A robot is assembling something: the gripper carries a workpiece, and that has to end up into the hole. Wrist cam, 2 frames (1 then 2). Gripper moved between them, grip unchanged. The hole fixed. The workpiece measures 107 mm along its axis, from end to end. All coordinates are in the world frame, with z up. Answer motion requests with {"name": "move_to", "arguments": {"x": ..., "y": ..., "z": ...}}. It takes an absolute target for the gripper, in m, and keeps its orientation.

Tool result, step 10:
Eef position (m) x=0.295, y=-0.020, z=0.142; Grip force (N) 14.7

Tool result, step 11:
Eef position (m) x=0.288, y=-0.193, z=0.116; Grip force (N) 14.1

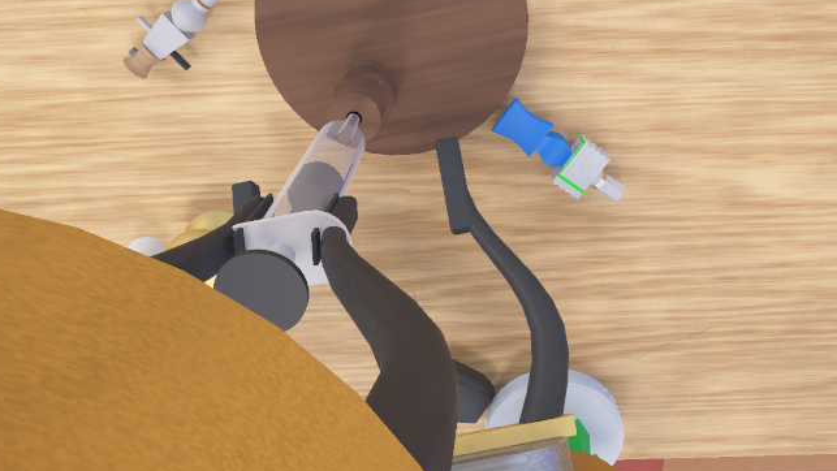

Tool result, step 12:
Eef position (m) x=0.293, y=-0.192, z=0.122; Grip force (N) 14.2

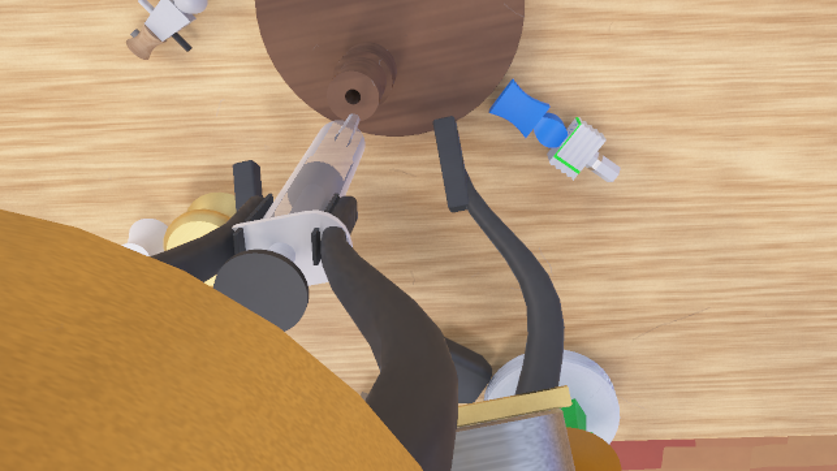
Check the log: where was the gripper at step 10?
x=0.295, y=-0.020, z=0.142
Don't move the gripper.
{"name": "move_to", "arguments": {"x": 0.293, "y": -0.192, "z": 0.122}}
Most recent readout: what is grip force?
14.2 N
